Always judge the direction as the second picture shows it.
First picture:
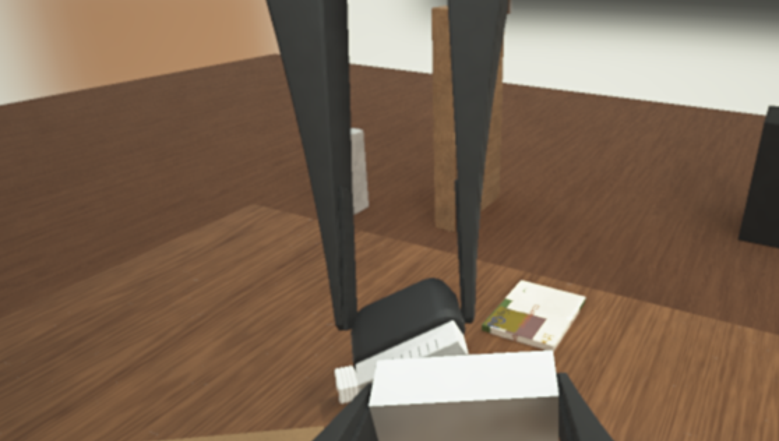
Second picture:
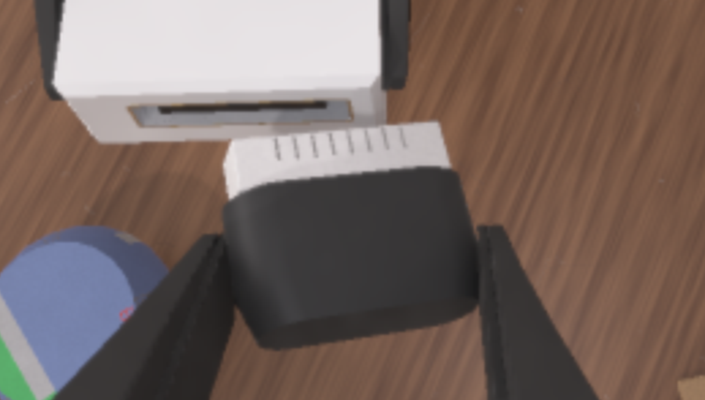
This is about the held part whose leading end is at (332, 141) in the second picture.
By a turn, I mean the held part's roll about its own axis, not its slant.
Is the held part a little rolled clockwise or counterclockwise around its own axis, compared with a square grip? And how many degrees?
clockwise, 18 deg
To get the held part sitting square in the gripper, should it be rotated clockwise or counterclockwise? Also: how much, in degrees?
counterclockwise, 18 deg
